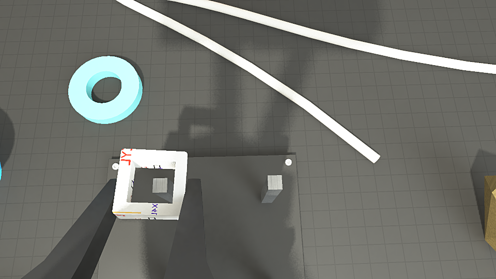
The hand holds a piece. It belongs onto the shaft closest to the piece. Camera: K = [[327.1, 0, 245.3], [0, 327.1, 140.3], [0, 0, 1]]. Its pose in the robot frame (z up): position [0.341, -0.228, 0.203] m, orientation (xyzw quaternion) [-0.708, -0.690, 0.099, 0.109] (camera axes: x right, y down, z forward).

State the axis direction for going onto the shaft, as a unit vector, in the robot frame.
[0.00, 0.00, -1.00]
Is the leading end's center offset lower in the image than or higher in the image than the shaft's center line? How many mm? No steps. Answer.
2.4 mm lower
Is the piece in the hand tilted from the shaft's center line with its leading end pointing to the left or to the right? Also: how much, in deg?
9° left
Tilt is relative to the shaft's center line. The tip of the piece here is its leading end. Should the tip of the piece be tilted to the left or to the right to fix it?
The tip should be tilted to the right.
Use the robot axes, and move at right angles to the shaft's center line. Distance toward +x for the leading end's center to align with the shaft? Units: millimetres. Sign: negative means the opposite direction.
-2.4
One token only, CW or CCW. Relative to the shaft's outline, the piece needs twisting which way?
CCW
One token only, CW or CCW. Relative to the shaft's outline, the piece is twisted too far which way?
CW
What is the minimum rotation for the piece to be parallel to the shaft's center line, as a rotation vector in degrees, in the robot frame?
[9, 6, 0]
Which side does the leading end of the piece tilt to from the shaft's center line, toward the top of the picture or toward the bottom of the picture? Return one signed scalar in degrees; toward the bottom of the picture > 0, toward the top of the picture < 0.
6
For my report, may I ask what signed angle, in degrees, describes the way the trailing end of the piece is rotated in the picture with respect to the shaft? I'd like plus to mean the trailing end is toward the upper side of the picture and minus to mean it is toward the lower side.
+6°
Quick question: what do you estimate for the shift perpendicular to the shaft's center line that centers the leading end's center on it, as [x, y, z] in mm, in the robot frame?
[-2.4, 0.6, 0.0]
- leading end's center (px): [154, 187]
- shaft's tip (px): [159, 185]
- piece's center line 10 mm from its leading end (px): [152, 181]
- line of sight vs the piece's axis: 16°
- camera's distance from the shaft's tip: 16.3 cm
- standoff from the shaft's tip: 8.0 mm
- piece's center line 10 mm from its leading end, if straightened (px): [147, 184]
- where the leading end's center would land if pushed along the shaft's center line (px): [158, 190]
